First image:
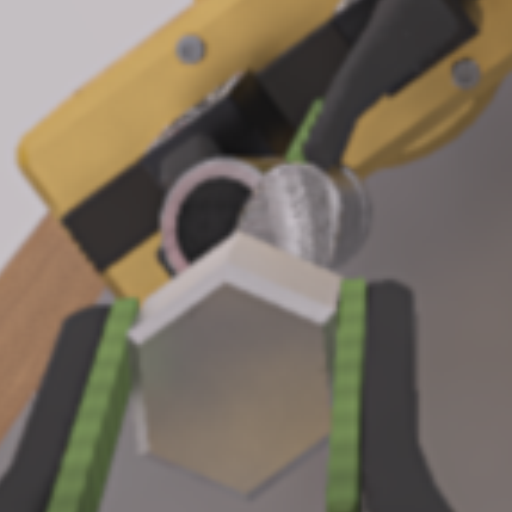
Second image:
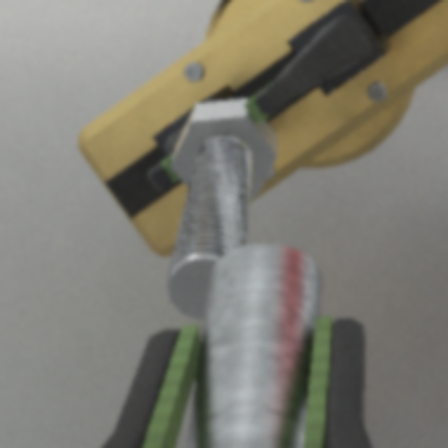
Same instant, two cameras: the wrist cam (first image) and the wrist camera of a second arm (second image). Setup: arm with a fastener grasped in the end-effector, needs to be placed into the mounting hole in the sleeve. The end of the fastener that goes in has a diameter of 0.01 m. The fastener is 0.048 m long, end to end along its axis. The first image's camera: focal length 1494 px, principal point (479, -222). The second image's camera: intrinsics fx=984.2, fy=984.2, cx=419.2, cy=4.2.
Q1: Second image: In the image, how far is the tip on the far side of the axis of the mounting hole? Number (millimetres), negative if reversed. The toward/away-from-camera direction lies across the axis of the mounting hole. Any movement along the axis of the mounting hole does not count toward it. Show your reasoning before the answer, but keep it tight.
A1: The second image: tip at (203, 289), mounting hole at (266, 277)
The first image: tip at (296, 208), mounting hole at (219, 226)
Let g be the gap along the axis, d the offset away from the second image's camera, and s the offset to the right in the second image
s ≈ -7.8 mm
In the second image it looks -1.8 mm out along the axis: 0.78 g - 0.63 d - 0.02 s = -1.8
In the first image it looks -0.9 mm across the axis (down is positive): 0.77 d + 0.64 s = -0.9
Solving: g = 1.8 mm, d = 5.3 mm
Final answer: 5.3

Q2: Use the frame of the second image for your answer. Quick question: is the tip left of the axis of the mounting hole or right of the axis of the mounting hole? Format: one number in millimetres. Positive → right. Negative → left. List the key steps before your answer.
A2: Tip at (203, 289), mounting hole at (266, 277)
Gap along the axis ≈ 1.7 mm
Pushed straight in, it lands at (202, 299)
Its miss has a component of 61.3 px left
Scale that way ≈ 7.83 px/mm
Offset = 61.3 / 7.83 = 7.8 mm
Final answer: -7.8

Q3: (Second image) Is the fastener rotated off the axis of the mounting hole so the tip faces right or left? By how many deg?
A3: Right, 1°

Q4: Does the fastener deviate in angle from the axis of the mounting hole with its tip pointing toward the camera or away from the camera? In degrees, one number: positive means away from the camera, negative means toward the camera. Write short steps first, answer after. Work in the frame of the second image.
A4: Tip at (203, 289)
30 mm back along its center line: (220, 186)
If it were straight, that would be at (227, 132)
The difference has a component of 46.1 px away from the camera
At about 4.53 px/mm, that's 46.1 / 4.53 = 10.2 mm
Its rear end leans asin(10.2 / 30) = 20° that way, so its tip points toward the camera
Final answer: -20
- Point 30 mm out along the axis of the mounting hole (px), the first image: (87, 243)
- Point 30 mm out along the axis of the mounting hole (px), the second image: (280, 119)
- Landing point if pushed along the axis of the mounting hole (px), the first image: (301, 207)

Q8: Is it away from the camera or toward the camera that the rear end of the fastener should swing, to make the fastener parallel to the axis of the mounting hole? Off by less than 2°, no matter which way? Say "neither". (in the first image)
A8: Away

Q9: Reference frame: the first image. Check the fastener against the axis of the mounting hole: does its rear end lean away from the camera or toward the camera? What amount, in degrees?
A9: Toward, 13°
